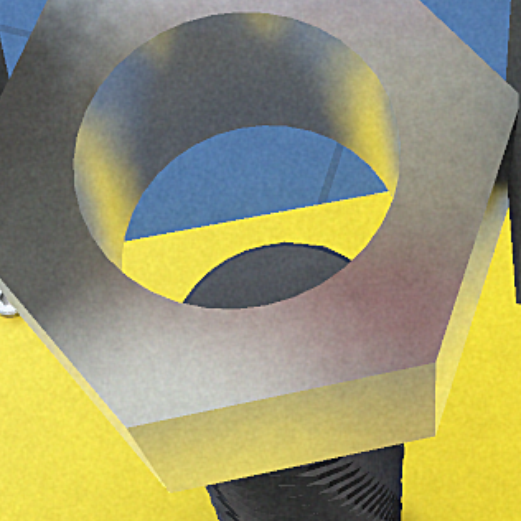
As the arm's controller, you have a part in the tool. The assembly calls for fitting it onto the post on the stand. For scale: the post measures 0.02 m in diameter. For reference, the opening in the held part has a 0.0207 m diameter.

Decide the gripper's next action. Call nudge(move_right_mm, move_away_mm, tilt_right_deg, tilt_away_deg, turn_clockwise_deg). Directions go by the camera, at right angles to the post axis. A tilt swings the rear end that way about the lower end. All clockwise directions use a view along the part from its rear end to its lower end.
nudge(0.3, -1.4, 2, 2, 0)
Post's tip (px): [284, 347]
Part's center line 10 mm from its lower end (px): [248, 198]
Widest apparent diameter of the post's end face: 223 px
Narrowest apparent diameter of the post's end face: 207 px
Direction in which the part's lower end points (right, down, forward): [0.02, 0.43, 0.90]
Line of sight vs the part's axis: 22°

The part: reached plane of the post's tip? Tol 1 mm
No
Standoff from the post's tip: 1.59 cm
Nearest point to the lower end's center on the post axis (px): [270, 269]
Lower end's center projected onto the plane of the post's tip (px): [277, 331]
